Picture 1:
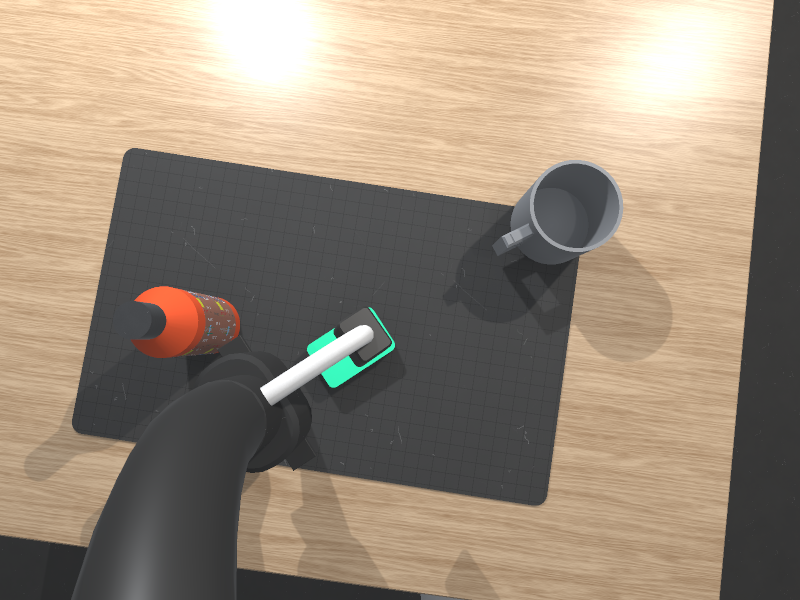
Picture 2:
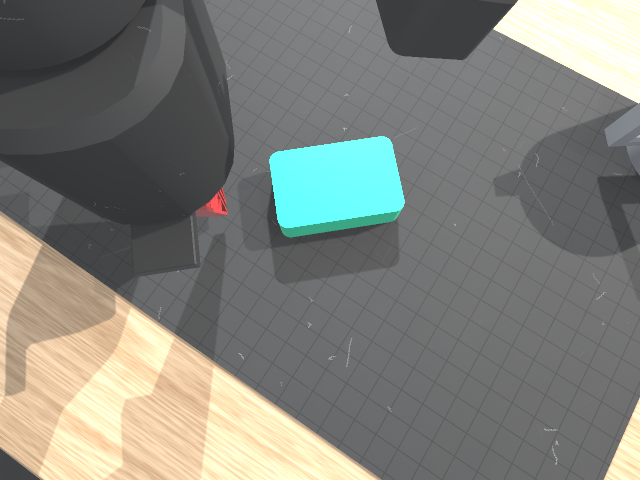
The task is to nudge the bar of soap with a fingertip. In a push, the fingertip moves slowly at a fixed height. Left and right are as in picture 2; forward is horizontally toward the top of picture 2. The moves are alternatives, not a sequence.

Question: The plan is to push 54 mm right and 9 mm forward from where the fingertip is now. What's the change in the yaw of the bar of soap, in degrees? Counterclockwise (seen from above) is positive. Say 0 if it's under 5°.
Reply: 0

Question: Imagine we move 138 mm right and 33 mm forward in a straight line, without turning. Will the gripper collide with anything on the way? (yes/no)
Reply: yes

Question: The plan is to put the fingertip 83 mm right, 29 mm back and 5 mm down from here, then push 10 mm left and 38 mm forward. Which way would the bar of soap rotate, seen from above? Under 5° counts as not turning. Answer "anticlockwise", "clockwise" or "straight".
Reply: straight

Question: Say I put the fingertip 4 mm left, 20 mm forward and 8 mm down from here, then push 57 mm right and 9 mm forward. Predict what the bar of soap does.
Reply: It slides, and turns clockwise by about 10° (seen from above).

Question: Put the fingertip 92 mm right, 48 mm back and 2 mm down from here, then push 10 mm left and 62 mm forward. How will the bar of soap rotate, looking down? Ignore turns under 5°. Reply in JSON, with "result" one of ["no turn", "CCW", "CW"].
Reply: {"result": "CCW"}

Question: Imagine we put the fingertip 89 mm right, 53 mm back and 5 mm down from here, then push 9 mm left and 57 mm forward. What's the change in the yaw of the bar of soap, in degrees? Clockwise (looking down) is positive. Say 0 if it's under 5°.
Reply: -6
